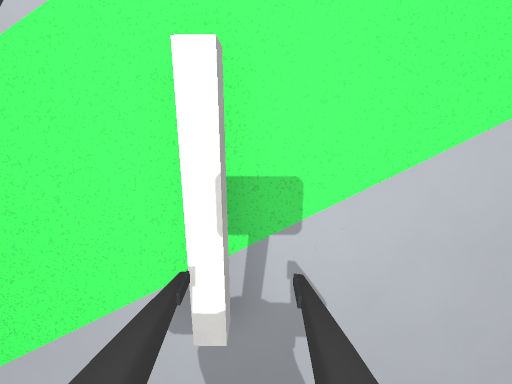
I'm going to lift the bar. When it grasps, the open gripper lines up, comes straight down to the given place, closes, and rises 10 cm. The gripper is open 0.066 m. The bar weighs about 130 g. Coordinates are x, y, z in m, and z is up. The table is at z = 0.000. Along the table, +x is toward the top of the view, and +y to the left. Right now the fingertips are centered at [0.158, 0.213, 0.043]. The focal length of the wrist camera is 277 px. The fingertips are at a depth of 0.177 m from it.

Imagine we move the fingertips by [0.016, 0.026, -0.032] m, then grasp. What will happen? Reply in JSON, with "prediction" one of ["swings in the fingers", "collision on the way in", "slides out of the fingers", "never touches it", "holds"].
{"prediction": "holds"}

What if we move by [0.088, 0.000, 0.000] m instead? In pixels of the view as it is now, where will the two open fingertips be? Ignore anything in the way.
[179, 136] and [298, 138]

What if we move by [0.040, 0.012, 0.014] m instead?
[157, 227] and [277, 229]

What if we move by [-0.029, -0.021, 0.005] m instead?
[222, 320] and [324, 322]

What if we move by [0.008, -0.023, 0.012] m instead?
[222, 276] and [334, 278]
